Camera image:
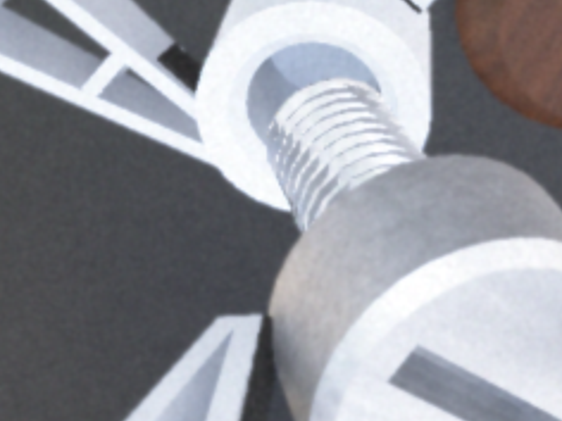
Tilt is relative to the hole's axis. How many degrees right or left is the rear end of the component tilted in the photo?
20° right.

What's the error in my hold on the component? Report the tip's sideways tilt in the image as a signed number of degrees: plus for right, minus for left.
-20°

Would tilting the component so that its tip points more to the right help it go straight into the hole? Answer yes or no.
yes

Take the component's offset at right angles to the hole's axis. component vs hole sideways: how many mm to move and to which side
2 mm, left

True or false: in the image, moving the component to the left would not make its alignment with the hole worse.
True

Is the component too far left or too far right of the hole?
right

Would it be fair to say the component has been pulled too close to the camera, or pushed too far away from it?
pulled
